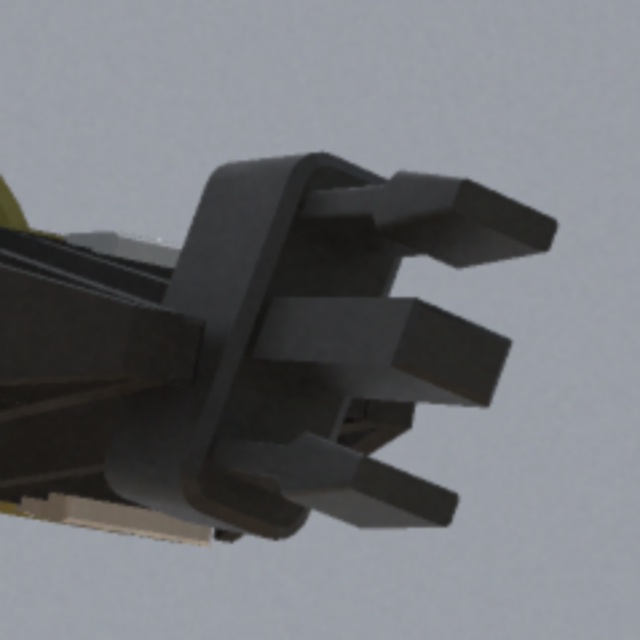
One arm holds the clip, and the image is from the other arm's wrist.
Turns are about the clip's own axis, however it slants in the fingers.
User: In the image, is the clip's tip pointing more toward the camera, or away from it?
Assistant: toward

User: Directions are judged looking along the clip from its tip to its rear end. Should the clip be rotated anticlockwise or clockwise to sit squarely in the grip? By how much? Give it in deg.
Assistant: 11 degrees anticlockwise

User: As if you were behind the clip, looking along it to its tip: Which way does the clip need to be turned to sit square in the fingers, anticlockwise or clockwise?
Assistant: clockwise
